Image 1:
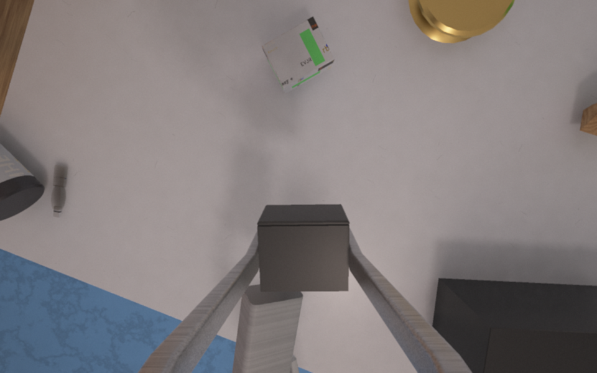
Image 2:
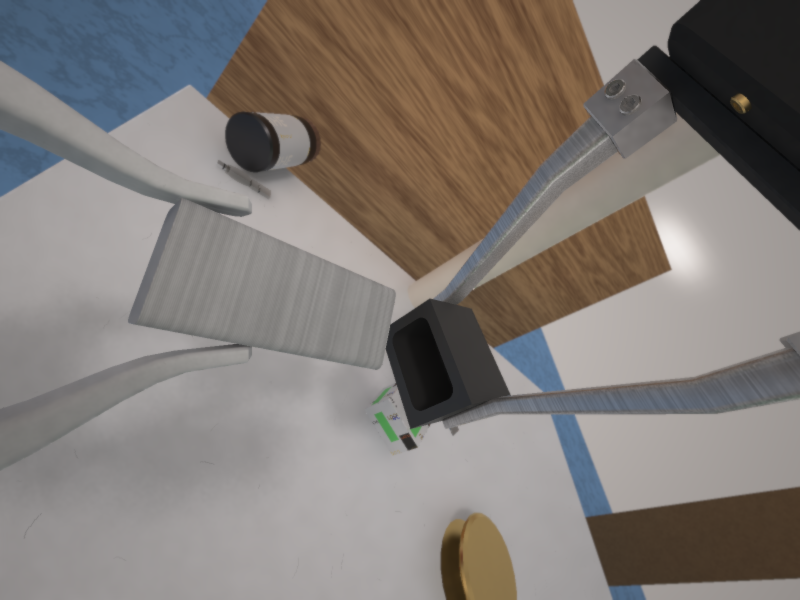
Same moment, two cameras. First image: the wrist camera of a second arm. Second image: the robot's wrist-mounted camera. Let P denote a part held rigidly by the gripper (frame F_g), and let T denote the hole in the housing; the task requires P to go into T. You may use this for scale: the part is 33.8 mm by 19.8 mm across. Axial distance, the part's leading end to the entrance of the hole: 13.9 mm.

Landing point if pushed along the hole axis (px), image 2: [395, 330]
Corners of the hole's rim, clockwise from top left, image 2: [390, 336], [425, 313], [456, 395], [415, 413]
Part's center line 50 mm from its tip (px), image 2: [259, 292]
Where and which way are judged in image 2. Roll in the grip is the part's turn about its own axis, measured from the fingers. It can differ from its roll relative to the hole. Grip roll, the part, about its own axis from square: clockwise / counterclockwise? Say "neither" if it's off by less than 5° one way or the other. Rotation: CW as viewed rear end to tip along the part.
neither
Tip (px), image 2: [373, 327]
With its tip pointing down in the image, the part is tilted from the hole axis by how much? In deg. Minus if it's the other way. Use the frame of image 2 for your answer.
9
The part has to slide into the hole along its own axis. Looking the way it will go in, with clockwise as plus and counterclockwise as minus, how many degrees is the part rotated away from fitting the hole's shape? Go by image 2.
+30°
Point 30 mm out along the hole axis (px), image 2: [369, 364]
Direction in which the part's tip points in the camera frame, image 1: [0.15, -0.97, -0.21]
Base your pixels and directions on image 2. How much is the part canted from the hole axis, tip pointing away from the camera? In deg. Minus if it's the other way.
-4
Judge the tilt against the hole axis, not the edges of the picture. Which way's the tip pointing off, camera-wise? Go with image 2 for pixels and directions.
Toward the camera.
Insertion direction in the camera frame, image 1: [-0.02, -0.98, -0.21]
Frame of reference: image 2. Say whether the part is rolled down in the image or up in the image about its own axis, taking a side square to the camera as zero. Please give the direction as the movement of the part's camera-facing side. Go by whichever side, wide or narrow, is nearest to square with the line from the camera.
Up
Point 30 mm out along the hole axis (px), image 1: [305, 322]
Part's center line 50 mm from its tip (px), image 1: [262, 361]
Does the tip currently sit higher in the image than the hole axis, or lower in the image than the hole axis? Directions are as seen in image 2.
Higher
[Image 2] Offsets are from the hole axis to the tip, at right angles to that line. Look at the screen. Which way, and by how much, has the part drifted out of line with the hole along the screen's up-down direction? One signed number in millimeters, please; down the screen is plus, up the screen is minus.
-13.9 mm
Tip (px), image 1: [273, 291]
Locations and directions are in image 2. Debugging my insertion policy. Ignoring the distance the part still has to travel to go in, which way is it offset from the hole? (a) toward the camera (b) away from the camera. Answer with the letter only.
b
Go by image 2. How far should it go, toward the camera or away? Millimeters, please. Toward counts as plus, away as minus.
+14.7 mm
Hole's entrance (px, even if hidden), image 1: [304, 276]
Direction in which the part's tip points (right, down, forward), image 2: [0.68, 0.28, 0.67]
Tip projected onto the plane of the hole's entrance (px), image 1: [272, 270]
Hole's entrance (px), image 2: [420, 363]
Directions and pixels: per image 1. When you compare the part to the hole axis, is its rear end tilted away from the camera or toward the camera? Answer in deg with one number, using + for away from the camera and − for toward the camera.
1
